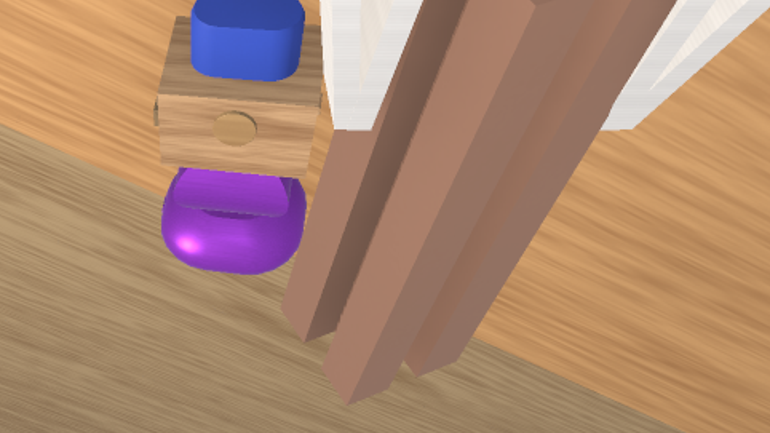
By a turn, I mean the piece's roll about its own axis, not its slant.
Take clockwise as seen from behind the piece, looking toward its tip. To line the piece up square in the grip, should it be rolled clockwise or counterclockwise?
clockwise
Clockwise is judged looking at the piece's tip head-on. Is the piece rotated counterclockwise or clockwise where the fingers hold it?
clockwise
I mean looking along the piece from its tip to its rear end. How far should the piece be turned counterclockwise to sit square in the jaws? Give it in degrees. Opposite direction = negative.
24
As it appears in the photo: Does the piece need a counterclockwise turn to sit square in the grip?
no
